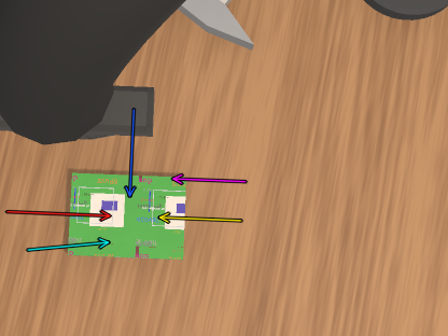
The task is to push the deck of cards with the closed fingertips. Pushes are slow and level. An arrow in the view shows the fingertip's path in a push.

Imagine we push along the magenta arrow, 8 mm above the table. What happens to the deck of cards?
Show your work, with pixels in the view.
The push goes from [245, 181] to [173, 178].
In the view, it goes mostly left.
The center of mass is at [127, 216].
The push's line passes above the center of mass.
Pushing left, above the center of mass, turns it counterclockwise.
Answer: It slides, and turns counterclockwise by about 10° (seen from above).
